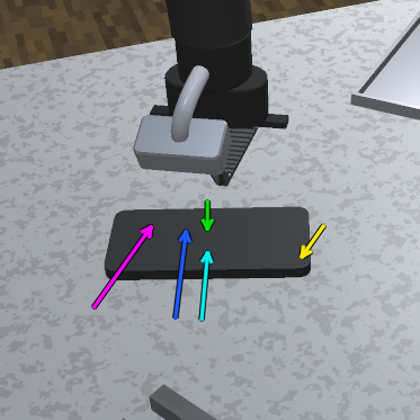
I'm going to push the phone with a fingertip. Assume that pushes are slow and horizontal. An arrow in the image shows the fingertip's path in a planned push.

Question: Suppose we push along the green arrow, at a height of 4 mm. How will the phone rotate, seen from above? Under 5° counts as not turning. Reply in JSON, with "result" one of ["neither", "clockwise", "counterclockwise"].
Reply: {"result": "neither"}
